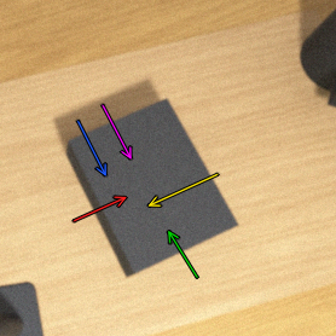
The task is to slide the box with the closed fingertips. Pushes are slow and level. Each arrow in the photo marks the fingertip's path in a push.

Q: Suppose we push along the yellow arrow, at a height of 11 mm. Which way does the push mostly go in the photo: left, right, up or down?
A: left

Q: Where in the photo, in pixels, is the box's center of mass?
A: [146, 187]

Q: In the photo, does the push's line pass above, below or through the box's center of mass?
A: Below it

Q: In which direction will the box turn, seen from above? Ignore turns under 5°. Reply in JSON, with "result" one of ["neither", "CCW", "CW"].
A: {"result": "CW"}
